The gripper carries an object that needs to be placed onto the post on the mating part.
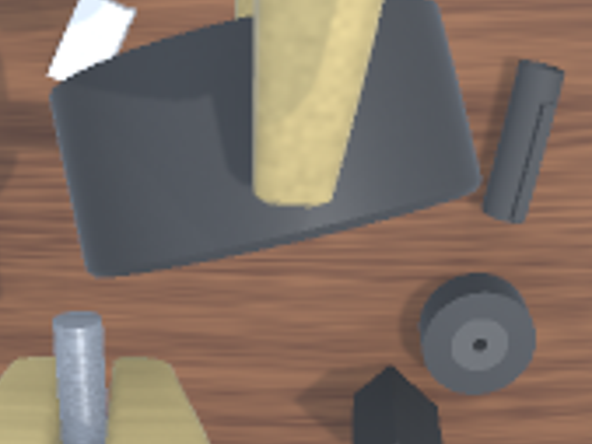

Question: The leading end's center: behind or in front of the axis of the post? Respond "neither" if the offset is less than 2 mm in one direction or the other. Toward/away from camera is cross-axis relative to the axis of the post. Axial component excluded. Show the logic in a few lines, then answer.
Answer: Leading end at x=286, y=233, post at x=77, y=319
Gap along the axis ≈ 6.4 mm
Pushed straight on, it lands at x=285, y=293
Its miss has a component of 21.2 px away from the viewer
Scale that way ≈ 3.56 px/mm
Offset = 21.2 / 3.56 = 6.0 mm
Answer: Behind
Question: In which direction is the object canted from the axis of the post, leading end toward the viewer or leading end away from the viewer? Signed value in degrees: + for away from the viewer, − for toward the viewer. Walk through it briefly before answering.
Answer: If it were straight, the object would be seen about 74° from end-on
It's seen about 88° from end-on
Its back end leans 88 - 74 = 14° away from the viewer, so its leading end points toward the viewer
Answer: -14
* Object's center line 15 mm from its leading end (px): x=253, y=89
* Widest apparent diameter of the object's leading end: 404 px
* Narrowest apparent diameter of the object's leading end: 18 px
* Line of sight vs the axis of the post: 69 degrees
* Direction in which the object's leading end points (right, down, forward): [0.22, 0.97, -0.11]
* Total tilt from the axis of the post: 19 degrees
